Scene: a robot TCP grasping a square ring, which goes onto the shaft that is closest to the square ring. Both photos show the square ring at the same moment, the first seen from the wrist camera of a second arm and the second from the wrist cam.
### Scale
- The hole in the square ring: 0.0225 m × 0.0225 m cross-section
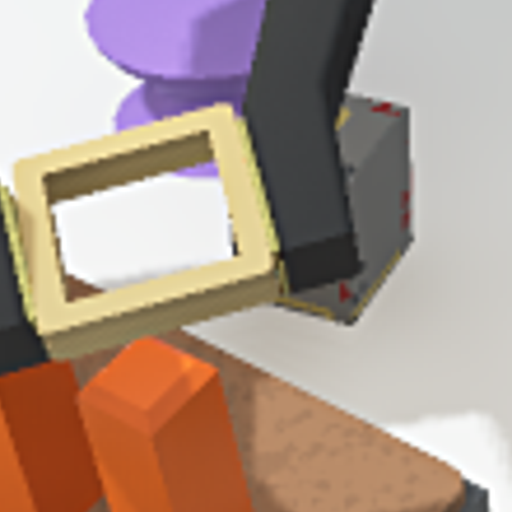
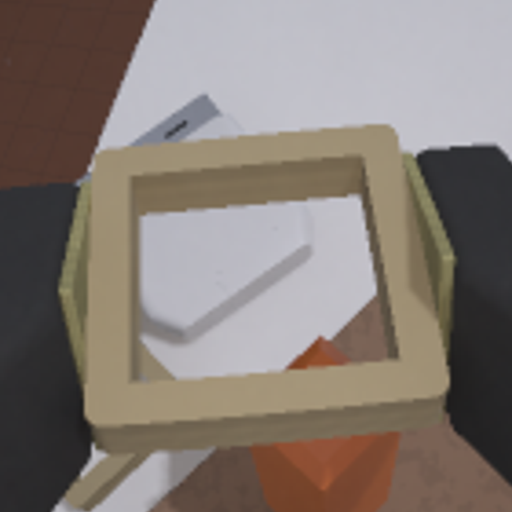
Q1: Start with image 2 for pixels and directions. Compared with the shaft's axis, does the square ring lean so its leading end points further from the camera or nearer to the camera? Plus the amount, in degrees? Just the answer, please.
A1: Nearer, 6°
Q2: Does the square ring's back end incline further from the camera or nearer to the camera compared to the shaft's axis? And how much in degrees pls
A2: Further, 6°
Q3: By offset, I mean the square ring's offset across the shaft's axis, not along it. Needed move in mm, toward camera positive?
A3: 2.5 mm
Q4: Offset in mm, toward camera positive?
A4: -2.5 mm
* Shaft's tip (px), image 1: (143, 372)
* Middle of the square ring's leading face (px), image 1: (149, 244)
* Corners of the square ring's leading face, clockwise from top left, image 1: (21, 192), (239, 132), (283, 300), (51, 365)
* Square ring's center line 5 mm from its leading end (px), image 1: (140, 220)
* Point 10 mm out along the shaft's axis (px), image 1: (129, 322)
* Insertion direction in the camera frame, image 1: [0.10, 0.75, 0.65]
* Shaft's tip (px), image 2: (322, 405)
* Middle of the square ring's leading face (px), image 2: (258, 298)
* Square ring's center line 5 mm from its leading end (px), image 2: (255, 269)
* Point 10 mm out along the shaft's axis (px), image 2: (320, 374)
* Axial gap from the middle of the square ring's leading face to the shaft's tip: 25.3 mm
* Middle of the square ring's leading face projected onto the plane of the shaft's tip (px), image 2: (275, 391)
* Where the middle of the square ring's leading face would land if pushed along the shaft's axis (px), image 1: (183, 375)
